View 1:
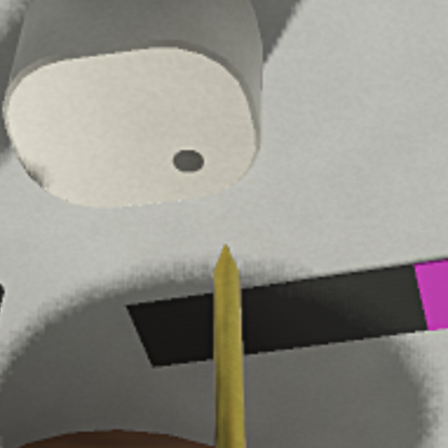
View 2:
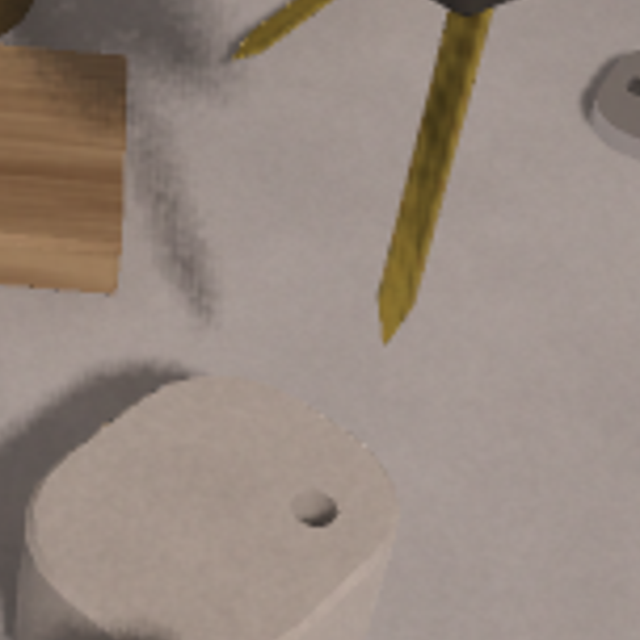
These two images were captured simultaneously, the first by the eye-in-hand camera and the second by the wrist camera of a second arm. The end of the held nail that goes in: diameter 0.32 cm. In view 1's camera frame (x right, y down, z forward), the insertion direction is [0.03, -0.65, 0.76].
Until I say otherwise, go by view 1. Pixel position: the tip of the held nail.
[225, 245]
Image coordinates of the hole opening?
[188, 161]
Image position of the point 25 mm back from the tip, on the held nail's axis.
[229, 406]
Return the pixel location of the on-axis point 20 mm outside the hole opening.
[179, 273]
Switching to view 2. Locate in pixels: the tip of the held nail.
[385, 342]
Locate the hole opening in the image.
[314, 508]
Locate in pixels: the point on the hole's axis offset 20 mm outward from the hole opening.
[354, 346]
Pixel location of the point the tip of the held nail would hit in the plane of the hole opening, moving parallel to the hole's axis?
[350, 473]
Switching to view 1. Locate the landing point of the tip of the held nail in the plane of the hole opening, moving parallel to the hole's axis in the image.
[229, 154]
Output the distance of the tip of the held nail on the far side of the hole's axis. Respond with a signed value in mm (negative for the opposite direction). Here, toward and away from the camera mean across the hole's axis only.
-1.6
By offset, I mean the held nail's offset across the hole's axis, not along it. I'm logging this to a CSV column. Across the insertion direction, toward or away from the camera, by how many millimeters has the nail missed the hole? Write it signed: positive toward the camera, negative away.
1.6
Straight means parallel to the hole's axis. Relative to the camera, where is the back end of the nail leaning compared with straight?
Toward the camera
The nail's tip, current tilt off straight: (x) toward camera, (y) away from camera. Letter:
y
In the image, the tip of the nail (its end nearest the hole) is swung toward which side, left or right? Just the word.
left
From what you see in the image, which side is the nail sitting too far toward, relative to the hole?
The right
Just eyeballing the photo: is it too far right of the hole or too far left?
It's too far right.
